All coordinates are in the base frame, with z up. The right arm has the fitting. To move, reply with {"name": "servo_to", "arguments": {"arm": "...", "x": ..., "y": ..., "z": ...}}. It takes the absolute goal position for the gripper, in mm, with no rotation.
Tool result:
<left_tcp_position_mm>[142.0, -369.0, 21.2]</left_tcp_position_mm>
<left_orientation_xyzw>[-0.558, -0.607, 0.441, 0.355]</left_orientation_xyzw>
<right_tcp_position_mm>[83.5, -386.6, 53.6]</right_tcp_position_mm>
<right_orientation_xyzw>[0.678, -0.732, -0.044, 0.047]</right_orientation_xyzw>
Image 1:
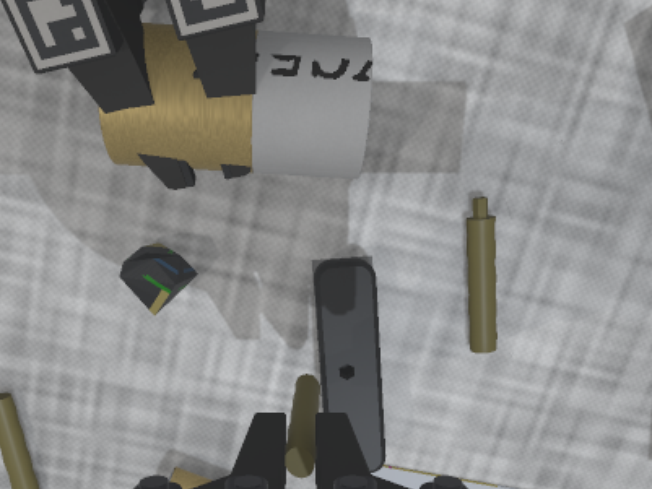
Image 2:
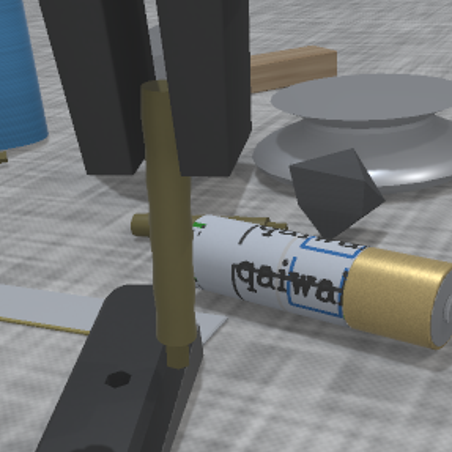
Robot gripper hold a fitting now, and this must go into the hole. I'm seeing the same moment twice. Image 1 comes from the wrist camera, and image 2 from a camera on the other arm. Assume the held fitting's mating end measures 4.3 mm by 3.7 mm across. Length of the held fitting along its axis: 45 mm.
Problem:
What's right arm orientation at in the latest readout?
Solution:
[0.678, -0.732, -0.044, 0.047]
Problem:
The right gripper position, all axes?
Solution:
[83.5, -386.6, 53.6]
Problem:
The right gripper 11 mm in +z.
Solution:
{"name": "servo_to", "arguments": {"arm": "right", "x": 83.5, "y": -386.6, "z": 64.6}}
